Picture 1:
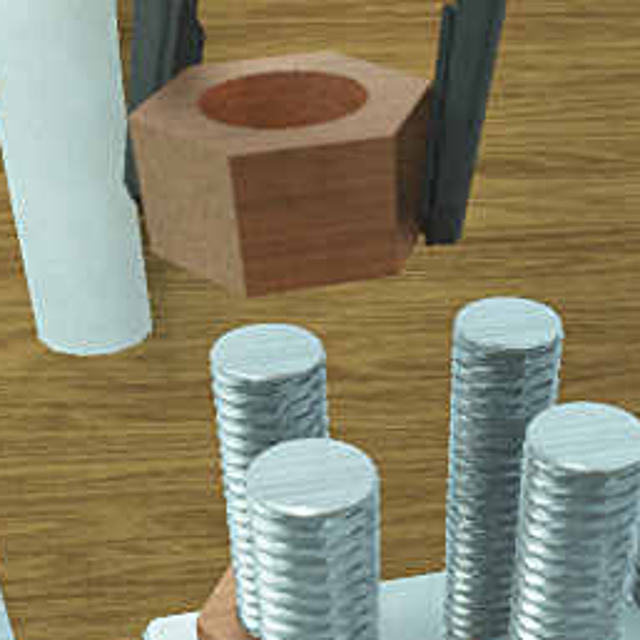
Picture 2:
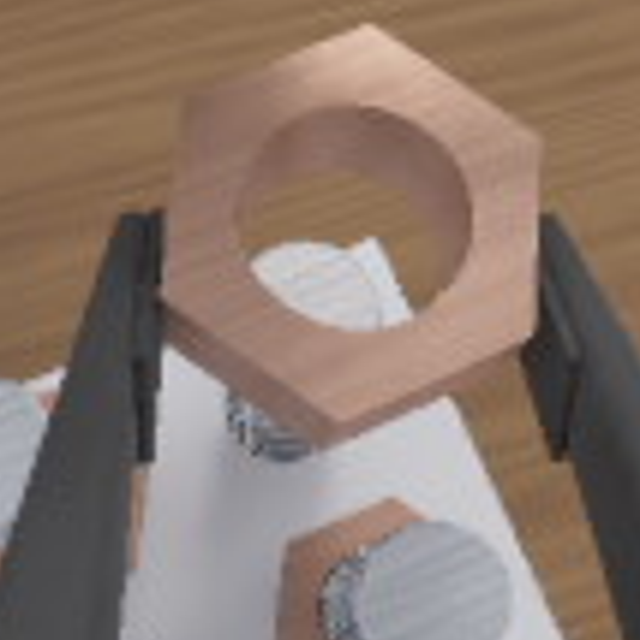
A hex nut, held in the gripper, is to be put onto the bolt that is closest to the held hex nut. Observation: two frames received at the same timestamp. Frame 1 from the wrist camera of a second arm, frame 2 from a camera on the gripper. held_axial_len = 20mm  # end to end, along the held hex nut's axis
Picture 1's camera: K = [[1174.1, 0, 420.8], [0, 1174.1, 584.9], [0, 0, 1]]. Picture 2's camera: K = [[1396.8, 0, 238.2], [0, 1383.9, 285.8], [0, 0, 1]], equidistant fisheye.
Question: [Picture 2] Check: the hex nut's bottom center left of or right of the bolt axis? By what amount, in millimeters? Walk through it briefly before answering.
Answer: Bottom at (335, 269), bolt at (304, 314)
Gap along the axis ≈ 41.5 mm
Pushed straight on, it lands at (314, 341)
Its miss has a component of 9.3 px right
Scale that way ≈ 6.82 px/mm
Offset = 9.3 / 6.82 = 1.4 mm
=> right, 1.4 mm

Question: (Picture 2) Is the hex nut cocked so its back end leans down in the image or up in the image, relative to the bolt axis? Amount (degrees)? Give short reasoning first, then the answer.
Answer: Bottom at (335, 269)
20 mm back along its center line: (356, 215)
If it were straight, that would be at (350, 219)
The difference has a component of 4.8 px up in the image
At about 9.16 px/mm, that's 4.8 / 9.16 = 0.5 mm
Its back end leans asin(0.5 / 20) = 1° that way, so its bottom points down in the image
=> up, 1°

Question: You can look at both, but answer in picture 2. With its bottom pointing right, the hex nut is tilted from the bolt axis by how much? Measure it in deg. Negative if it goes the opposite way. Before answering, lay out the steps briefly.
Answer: Bottom at (335, 269)
20 mm back along its center line: (356, 215)
If it were straight, that would be at (350, 219)
The difference has a component of 6.0 px right
At about 9.62 px/mm, that's 6.0 / 9.62 = 0.6 mm
Its back end leans asin(0.6 / 20) = 2° that way, so its bottom points left
=> -2

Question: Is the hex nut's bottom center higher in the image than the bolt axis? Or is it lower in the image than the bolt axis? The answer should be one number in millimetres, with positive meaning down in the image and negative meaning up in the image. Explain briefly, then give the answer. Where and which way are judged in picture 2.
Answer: Bottom at (335, 269), bolt at (304, 314)
Gap along the axis ≈ 41.5 mm
Pushed straight on, it lands at (314, 341)
Its miss has a component of 27.1 px down in the image
Scale that way ≈ 6.61 px/mm
Offset = 27.1 / 6.61 = 4.1 mm
=> +4.1

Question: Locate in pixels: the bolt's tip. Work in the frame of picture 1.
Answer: (311, 472)

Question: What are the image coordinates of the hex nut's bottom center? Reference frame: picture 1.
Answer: (296, 233)

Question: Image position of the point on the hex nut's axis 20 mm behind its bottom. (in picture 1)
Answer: (283, 101)

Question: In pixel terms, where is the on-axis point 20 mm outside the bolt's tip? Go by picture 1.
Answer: (306, 370)

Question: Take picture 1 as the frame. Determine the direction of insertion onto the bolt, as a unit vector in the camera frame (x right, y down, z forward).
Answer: [-0.01, 0.77, 0.64]

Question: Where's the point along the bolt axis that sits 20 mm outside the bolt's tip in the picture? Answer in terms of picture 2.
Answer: (312, 280)

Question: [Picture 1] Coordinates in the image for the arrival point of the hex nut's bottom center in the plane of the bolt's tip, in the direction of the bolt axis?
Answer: (308, 458)

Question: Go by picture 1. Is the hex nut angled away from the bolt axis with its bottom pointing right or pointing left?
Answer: right

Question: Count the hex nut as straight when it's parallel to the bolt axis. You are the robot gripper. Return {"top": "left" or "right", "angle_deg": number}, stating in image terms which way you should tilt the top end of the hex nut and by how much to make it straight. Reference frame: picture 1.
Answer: {"top": "right", "angle_deg": 2}
